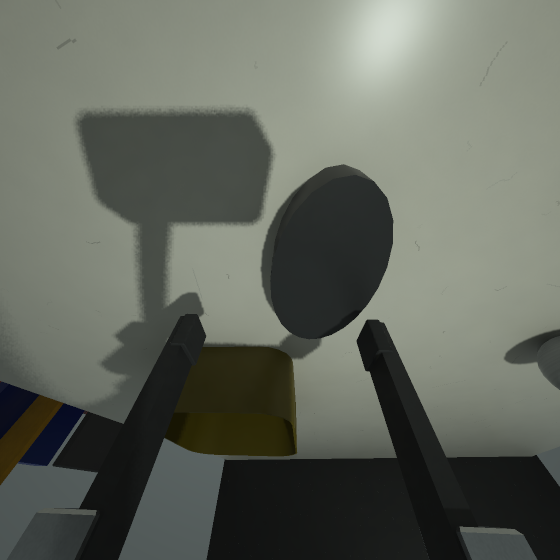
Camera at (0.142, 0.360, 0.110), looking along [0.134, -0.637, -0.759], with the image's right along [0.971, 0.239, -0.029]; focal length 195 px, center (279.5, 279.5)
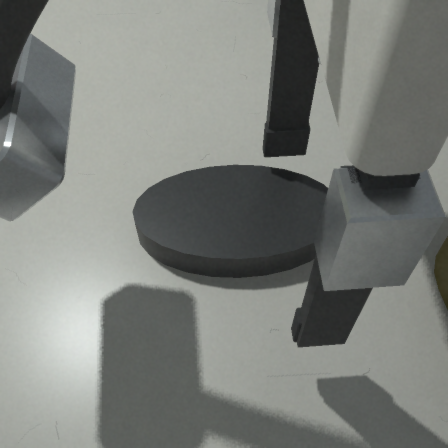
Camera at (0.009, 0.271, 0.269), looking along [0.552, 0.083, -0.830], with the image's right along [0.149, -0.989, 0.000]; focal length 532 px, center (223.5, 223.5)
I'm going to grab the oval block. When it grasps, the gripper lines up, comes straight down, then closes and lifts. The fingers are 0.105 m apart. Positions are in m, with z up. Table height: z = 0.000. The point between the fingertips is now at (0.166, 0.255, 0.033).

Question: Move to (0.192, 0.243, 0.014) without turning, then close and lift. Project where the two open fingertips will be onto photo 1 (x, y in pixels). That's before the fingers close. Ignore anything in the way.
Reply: (244, 319) and (376, 324)

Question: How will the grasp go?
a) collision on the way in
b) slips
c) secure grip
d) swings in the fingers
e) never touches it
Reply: c

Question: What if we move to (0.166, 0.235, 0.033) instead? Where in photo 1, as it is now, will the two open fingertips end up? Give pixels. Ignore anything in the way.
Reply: (203, 341) and (347, 346)

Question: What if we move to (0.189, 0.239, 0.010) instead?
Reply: (240, 318) and (369, 322)
